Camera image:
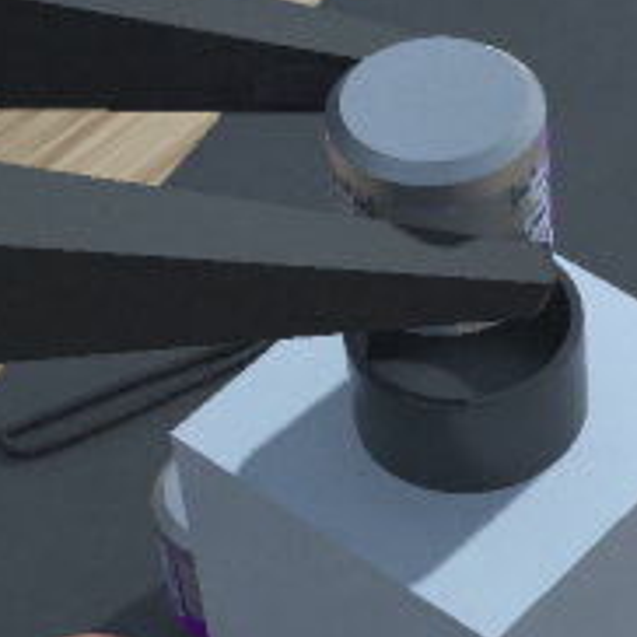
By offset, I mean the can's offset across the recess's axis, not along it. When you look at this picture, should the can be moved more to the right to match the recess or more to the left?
right
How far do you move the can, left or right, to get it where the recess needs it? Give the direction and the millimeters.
1.4 mm right
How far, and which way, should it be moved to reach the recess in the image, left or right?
1.4 mm right
